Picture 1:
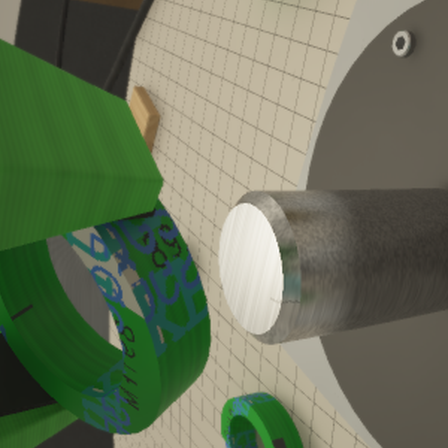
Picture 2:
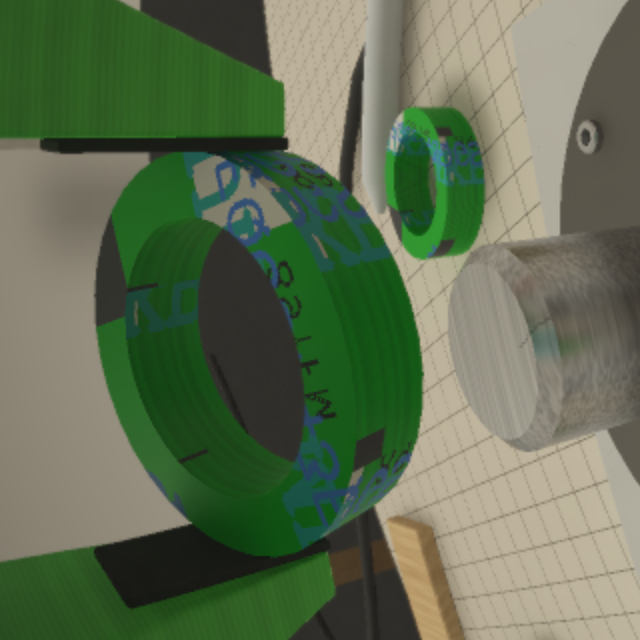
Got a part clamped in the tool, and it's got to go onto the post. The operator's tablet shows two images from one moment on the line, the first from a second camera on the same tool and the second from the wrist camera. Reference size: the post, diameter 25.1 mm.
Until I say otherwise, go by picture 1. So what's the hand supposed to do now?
Swing the part's rear end 23° up in the image and 20° away from the camera, pivoting on its leading end. Move the part 1.1 mm down in the image and 6.9 mm away from the camera. Then slide it straight on.
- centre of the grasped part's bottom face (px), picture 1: [105, 271]
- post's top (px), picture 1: [248, 269]
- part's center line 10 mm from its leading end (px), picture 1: [52, 305]
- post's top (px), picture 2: [488, 352]
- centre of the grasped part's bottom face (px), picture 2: [278, 339]
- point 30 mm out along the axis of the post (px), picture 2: [248, 398]
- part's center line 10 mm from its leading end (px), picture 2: [208, 360]
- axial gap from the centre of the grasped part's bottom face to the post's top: 26.6 mm
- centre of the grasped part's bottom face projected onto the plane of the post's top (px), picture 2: [498, 304]
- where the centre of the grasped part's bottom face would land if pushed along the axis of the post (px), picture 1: [268, 259]

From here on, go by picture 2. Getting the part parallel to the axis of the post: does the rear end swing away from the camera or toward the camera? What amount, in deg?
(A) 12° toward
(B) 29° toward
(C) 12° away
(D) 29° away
D

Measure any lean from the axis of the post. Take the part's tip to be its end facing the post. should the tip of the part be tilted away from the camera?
no
